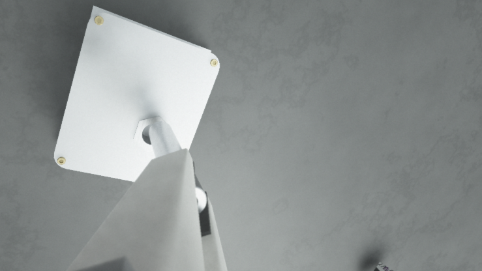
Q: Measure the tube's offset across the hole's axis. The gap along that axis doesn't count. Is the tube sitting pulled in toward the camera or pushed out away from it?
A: Pulled in toward the camera, 3.4 mm.

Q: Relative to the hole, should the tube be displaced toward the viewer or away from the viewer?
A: Away from the viewer

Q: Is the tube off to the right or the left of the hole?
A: It's off to the right.

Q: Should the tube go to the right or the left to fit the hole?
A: It should go to the left.
